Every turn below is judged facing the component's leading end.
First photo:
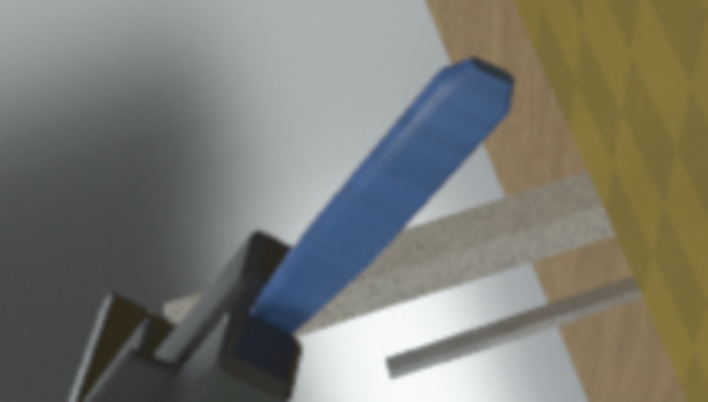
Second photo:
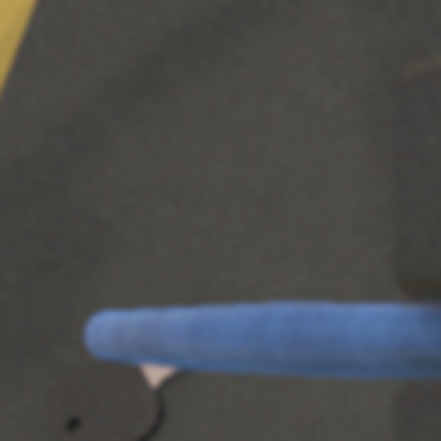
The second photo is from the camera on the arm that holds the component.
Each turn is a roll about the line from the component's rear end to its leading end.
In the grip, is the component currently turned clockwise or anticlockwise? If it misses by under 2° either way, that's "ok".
anticlockwise
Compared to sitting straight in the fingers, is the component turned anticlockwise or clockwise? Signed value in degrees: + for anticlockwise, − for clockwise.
+8
